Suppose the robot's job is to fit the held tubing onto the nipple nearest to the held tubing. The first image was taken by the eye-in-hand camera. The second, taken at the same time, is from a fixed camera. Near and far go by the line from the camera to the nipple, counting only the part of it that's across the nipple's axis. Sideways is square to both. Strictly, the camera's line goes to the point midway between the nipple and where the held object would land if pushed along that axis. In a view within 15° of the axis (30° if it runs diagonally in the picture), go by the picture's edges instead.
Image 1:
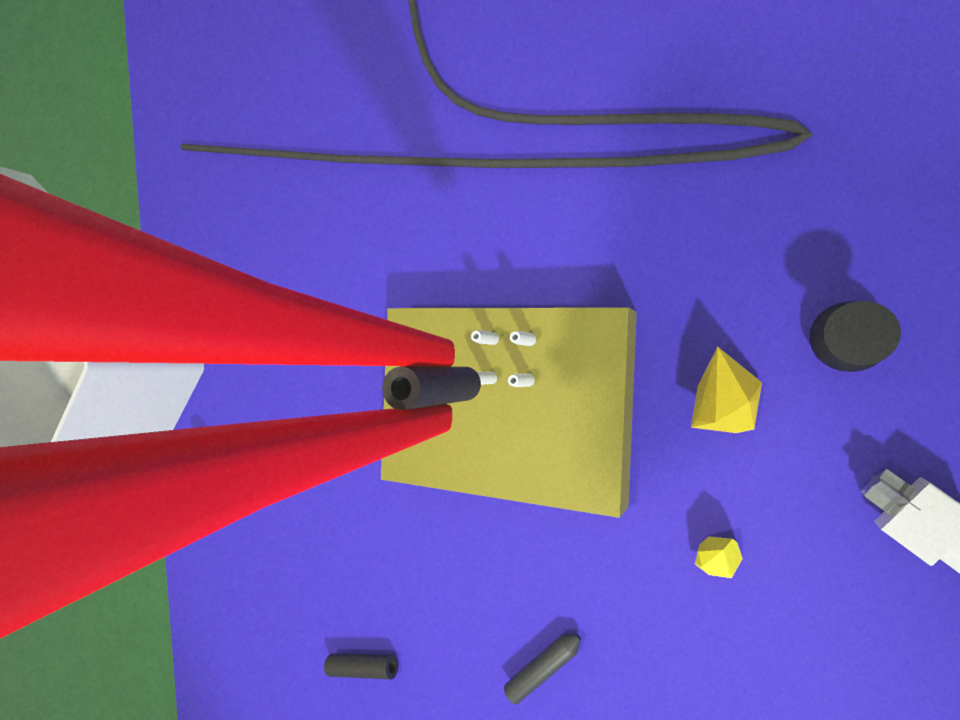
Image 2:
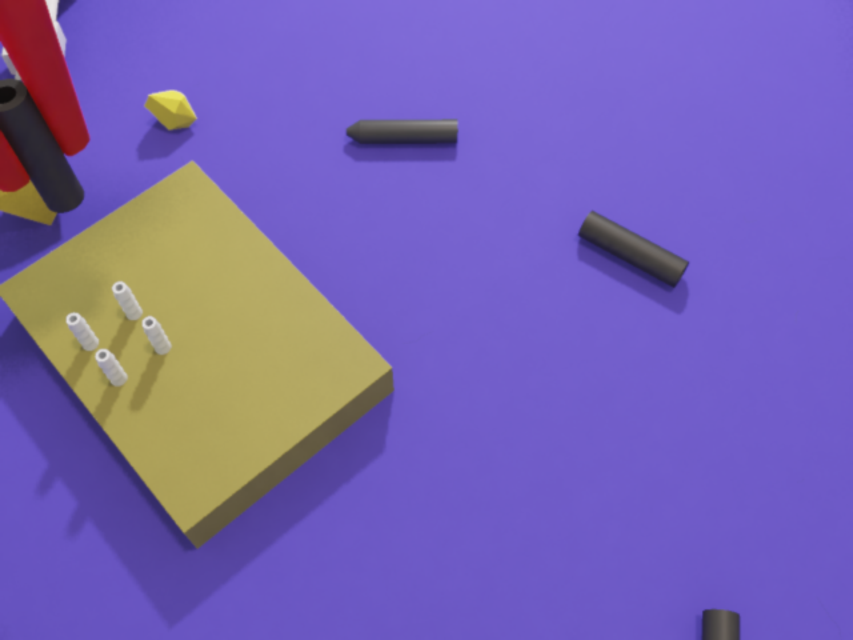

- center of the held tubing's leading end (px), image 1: (465, 383)
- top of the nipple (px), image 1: (513, 380)
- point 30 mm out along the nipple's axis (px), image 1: (474, 382)
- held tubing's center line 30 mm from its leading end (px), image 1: (411, 387)
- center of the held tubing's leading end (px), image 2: (65, 198)
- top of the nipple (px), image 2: (119, 287)
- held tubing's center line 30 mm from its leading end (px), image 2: (13, 111)
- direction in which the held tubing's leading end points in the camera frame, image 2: [0.04, 0.51, 0.86]
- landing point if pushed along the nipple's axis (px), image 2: (114, 282)
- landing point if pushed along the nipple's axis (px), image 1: (519, 380)
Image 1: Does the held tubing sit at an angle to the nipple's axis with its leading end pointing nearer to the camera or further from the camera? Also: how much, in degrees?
further, 3°
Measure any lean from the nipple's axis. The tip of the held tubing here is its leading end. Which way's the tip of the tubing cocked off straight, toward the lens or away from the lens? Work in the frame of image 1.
Away
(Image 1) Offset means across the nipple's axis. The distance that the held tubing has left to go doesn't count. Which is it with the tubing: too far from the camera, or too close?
Too close to the camera, 2.2 mm.
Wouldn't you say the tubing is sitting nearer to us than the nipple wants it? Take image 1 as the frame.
Yes
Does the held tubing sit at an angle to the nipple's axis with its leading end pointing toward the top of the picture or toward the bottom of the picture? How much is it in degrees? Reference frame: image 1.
up, 1°
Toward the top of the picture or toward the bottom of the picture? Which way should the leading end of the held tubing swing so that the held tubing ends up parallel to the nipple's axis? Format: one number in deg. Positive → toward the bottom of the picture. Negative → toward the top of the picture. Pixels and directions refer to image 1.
1
